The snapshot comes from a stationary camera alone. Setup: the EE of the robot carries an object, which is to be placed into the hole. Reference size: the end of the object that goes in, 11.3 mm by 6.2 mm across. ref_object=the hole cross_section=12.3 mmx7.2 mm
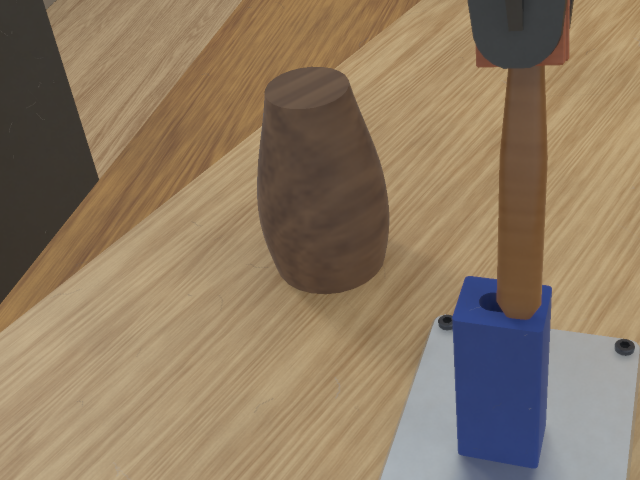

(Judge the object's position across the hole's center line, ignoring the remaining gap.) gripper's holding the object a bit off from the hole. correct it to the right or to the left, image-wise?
to the left

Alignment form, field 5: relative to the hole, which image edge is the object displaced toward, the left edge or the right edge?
Right edge

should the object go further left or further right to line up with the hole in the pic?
further left

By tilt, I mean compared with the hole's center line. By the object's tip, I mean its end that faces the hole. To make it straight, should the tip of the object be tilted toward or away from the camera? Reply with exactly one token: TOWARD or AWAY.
AWAY

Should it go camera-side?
No.

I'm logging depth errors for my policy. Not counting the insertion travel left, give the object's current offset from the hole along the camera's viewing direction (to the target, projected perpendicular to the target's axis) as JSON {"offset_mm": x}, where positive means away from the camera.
{"offset_mm": -5}
